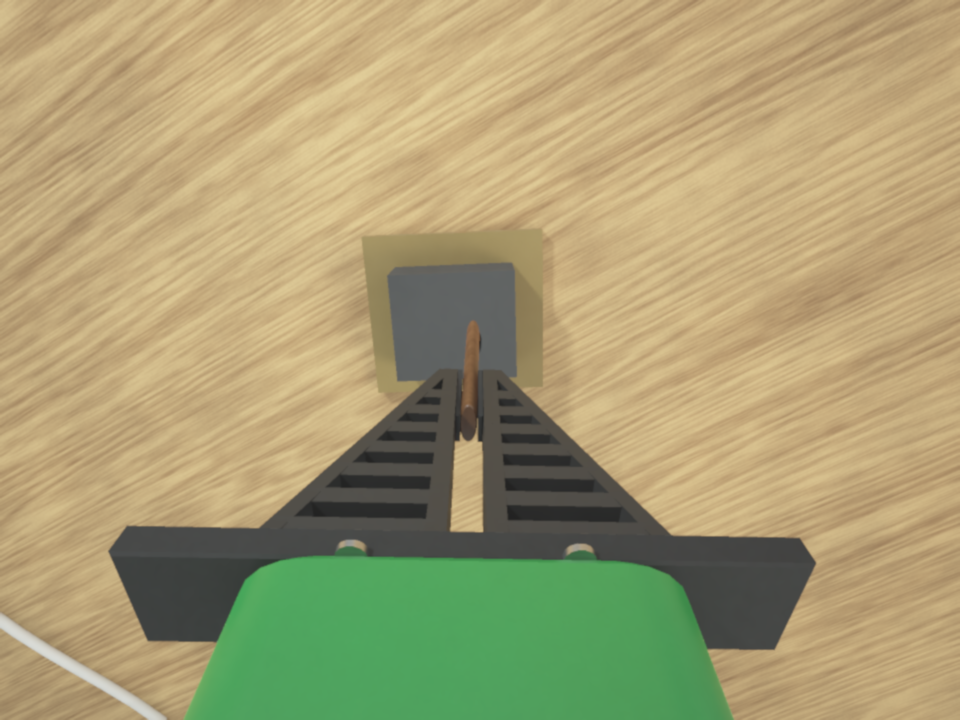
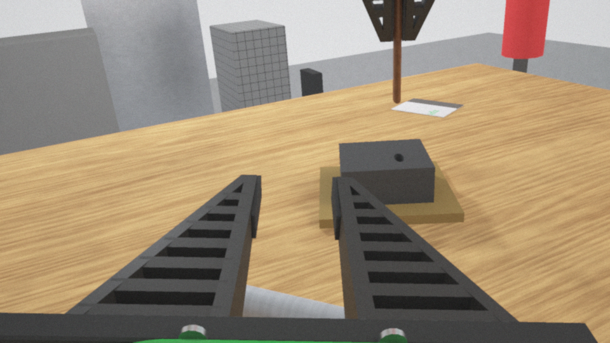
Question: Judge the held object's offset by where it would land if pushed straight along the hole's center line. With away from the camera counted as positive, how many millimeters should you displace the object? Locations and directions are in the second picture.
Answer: -11 mm
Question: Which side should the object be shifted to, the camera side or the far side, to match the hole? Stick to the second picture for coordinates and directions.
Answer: The camera side, 11 mm.
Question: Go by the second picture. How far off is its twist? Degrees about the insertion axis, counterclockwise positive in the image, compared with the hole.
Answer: -4
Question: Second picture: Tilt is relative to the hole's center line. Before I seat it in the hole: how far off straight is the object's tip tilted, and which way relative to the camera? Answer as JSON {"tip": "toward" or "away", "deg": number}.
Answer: {"tip": "away", "deg": 7}
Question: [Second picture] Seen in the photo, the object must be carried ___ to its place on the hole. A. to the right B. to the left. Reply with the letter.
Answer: A
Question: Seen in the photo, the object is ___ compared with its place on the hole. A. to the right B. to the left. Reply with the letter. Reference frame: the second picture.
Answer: B
